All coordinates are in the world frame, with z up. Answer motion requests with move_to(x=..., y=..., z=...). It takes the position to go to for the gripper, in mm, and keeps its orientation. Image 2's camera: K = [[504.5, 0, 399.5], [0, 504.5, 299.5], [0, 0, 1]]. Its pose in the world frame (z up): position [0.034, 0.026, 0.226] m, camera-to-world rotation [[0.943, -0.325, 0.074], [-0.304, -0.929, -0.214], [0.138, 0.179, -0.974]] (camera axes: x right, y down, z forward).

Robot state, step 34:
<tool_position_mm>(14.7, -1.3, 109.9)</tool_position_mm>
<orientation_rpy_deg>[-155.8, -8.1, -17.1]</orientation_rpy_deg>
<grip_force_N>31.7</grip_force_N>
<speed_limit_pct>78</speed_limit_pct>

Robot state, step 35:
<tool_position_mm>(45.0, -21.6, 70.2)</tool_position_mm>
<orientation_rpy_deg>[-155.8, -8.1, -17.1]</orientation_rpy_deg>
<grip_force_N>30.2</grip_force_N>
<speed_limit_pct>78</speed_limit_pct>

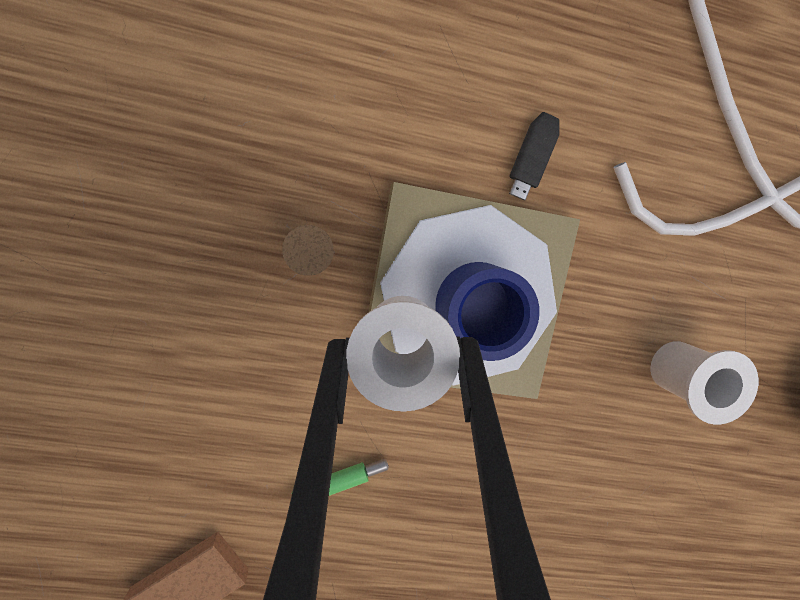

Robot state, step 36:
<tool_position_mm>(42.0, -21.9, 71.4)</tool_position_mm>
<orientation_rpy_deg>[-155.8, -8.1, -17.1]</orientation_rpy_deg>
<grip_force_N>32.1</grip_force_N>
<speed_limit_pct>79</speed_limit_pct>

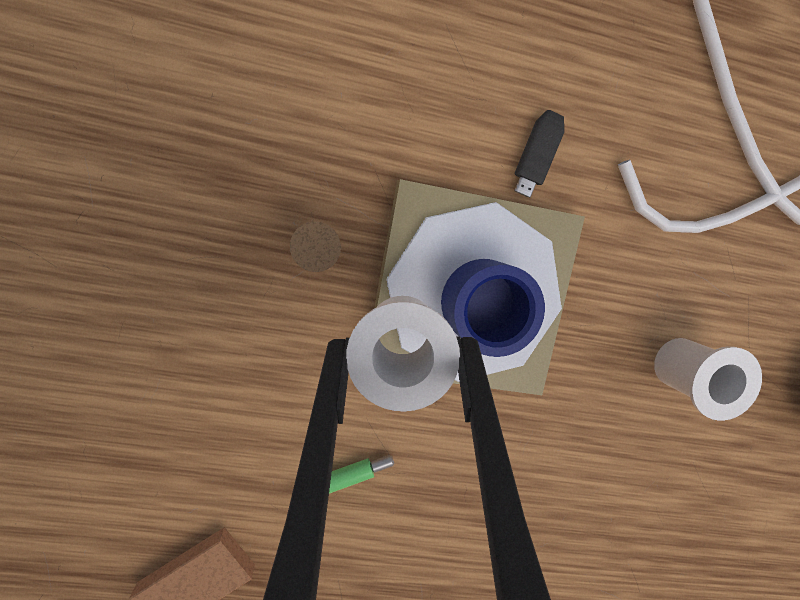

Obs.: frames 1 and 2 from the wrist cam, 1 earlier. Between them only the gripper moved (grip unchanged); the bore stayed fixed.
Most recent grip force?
32.1 N
